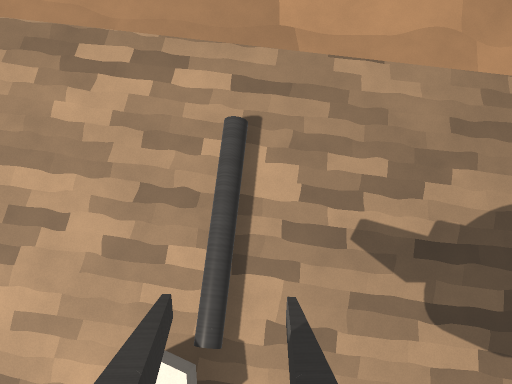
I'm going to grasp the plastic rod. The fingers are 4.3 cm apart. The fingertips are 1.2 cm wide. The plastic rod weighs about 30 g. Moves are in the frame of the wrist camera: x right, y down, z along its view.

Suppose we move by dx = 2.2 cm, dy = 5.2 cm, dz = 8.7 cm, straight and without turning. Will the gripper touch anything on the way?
No.

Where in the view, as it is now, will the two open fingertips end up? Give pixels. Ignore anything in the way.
[240, 351] and [312, 353]

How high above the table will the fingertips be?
1.0 cm
